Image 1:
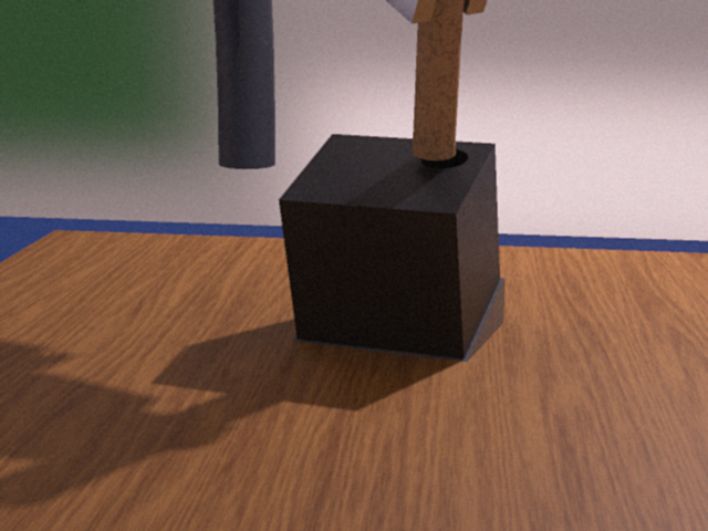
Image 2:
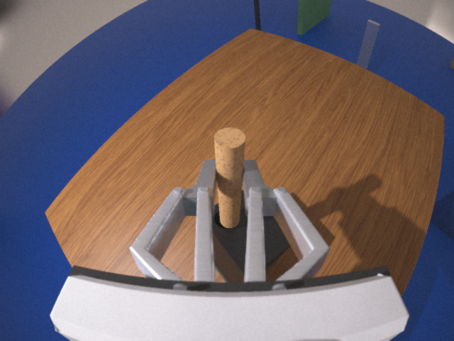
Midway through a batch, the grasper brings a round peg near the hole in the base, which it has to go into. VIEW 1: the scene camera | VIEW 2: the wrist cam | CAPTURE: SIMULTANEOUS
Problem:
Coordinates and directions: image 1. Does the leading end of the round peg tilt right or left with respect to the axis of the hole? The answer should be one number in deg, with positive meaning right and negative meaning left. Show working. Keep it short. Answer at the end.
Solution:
Leading end at (433, 152)
50 mm back along its center line: (439, 40)
If it were straight, that would be at (426, 43)
The difference has a component of 12.7 px right
At about 2.4 px/mm, that's 12.7 / 2.4 = 5.3 mm
Its rear end leans asin(5.3 / 50) = 6° that way, so its leading end points left
Final answer: -6
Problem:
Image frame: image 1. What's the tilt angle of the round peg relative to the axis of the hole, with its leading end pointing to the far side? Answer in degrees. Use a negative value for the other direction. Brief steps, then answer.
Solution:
If it were straight, the round peg would be seen about 65° from end-on
It's seen about 70° from end-on
Its rear end leans 70 - 65 = 5° to the far side, so its leading end points to the near side
Final answer: -5
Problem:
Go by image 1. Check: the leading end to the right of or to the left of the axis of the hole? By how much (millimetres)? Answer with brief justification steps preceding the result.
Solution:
Leading end at (433, 152), hole at (444, 158)
Gap along the axis ≈ 3.6 mm
Pushed straight in, it lands at (433, 160)
Its miss has a component of 10.6 px left
Scale that way ≈ 2.29 px/mm
Offset = 10.6 / 2.29 = 4.6 mm
Final answer: left, 4.6 mm
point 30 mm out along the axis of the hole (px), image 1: (440, 94)
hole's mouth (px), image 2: (224, 219)
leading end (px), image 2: (229, 219)
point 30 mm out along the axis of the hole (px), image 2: (229, 203)
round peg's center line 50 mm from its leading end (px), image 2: (229, 189)
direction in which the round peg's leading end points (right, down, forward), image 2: [0.00, 0.63, 0.77]
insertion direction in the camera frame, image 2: [-0.13, 0.63, 0.76]
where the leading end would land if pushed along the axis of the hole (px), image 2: (229, 221)
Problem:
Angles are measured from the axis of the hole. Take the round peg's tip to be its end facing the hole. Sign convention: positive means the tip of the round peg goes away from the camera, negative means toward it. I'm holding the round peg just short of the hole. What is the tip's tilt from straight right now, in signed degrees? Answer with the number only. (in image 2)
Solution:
2
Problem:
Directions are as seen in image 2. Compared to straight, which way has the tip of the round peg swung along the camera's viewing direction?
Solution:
Away from the camera
